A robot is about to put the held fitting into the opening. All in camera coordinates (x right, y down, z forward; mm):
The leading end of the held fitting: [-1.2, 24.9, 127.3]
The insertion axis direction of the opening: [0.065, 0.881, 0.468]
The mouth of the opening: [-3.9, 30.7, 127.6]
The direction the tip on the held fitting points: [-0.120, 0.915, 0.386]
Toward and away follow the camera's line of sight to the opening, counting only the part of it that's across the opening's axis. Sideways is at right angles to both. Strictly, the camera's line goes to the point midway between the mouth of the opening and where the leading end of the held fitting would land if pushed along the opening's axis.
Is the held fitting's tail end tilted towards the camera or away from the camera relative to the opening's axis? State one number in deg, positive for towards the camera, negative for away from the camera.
-4
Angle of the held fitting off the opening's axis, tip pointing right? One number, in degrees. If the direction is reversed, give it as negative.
-11
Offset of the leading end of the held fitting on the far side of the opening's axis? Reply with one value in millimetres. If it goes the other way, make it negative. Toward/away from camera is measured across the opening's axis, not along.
2.1
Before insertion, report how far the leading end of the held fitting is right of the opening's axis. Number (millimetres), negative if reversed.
3.2
